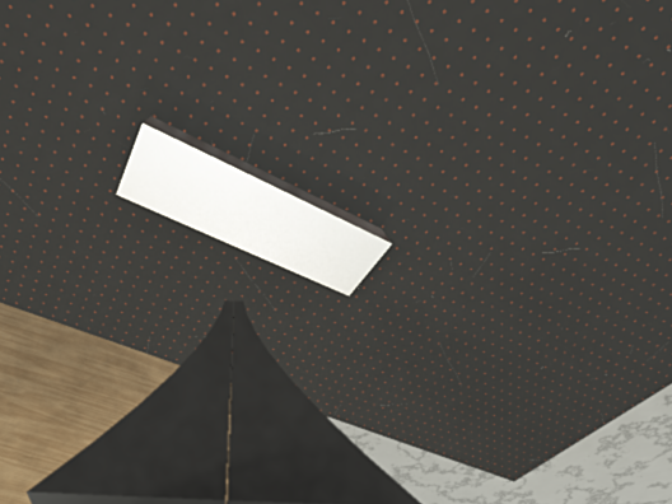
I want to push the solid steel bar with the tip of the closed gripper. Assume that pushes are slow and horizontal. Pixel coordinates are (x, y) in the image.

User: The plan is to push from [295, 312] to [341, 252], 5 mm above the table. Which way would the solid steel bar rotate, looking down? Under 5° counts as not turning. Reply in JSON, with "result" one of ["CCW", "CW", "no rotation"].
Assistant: {"result": "CCW"}
